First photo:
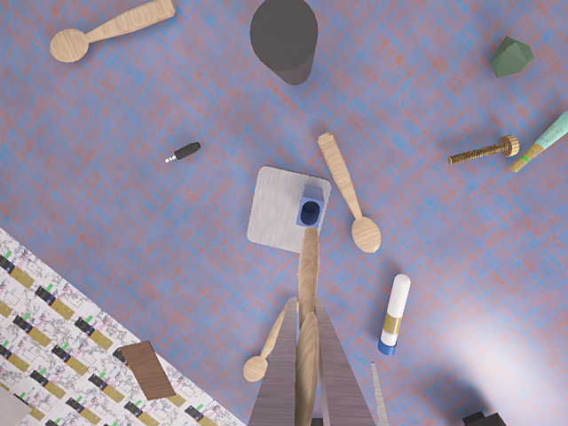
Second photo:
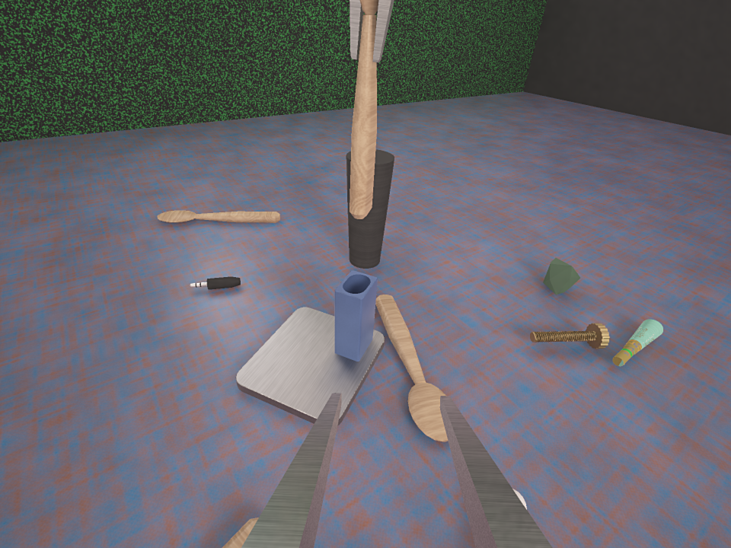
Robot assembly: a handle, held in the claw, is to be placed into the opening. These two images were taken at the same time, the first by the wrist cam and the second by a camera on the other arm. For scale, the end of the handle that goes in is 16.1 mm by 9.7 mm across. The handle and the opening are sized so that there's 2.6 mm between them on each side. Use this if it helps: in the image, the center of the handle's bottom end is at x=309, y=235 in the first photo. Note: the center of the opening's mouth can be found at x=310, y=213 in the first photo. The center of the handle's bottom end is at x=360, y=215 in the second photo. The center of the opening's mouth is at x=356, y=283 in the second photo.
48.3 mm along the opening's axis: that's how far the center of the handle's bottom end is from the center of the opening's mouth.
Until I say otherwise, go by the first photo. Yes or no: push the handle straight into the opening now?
Yes. It's lined up and straight, so guide it straight in.

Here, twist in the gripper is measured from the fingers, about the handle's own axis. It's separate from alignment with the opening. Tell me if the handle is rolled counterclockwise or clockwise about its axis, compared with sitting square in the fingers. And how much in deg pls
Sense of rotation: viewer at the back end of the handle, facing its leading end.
clockwise, 12°
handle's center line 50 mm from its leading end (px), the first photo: x=308, y=271
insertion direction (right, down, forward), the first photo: [0.09, -0.26, 0.96]
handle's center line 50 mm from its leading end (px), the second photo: x=364, y=120
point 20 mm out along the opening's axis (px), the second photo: x=358, y=257
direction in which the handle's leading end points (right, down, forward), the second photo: [-0.05, 0.82, 0.57]
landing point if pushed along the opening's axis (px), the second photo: x=357, y=285
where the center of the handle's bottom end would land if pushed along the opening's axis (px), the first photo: x=310, y=214
